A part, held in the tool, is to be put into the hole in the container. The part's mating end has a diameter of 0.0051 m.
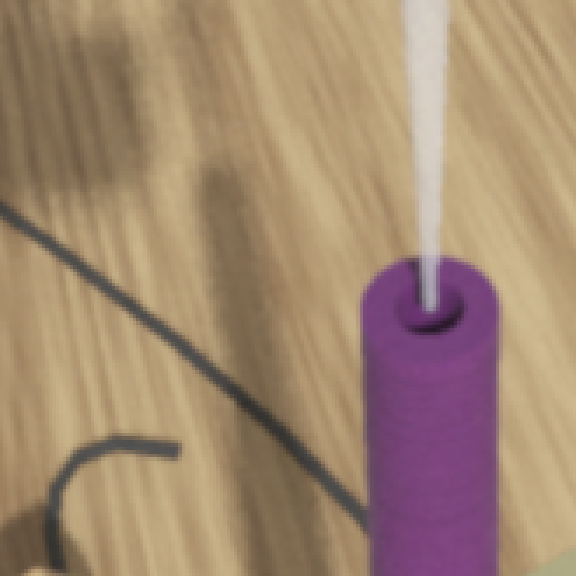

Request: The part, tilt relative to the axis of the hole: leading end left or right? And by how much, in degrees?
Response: 0.0°

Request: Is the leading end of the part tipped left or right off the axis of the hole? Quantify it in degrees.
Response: 0.0°
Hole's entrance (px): (429, 307)
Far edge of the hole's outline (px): (429, 280)
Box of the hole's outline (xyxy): [394, 280, 465, 335]
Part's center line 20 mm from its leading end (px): (426, 129)

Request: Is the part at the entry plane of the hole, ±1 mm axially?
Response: Yes
